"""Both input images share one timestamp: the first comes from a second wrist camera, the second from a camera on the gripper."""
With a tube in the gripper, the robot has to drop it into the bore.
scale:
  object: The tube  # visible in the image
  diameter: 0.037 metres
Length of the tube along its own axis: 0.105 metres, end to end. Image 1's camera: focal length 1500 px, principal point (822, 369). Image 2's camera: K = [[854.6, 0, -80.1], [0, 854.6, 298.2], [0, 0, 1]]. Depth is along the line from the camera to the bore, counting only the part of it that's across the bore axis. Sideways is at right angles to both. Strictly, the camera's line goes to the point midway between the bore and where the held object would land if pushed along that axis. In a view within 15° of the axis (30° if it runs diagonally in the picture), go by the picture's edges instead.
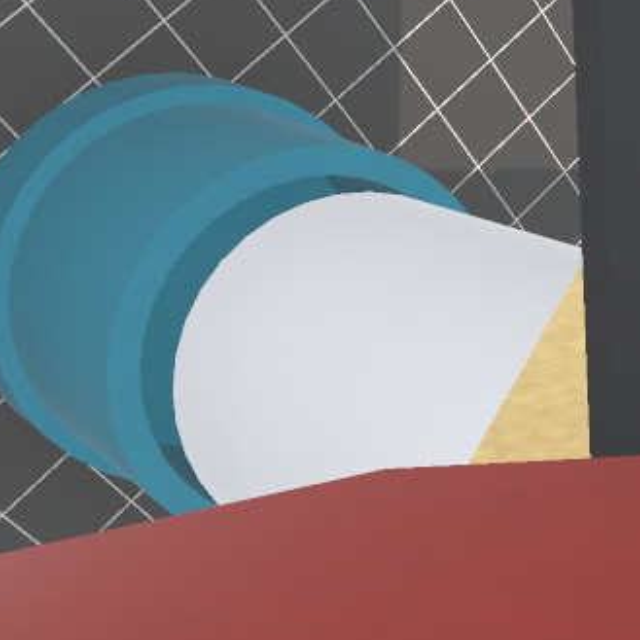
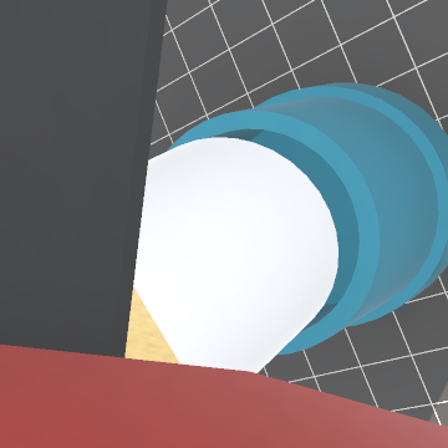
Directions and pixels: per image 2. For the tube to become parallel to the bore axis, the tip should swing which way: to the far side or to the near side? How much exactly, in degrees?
1° to the near side
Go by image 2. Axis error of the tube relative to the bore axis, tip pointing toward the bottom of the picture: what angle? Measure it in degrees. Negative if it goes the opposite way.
-7
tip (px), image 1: (364, 375)
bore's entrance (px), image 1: (323, 352)
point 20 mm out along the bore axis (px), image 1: (424, 408)
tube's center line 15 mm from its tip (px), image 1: (430, 410)
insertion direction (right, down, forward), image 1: [-0.70, -0.27, 0.66]
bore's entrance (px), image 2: (247, 236)
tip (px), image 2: (223, 245)
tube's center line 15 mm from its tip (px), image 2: (181, 274)
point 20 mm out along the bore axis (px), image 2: (187, 259)
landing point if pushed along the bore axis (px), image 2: (247, 236)
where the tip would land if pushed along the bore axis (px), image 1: (323, 352)
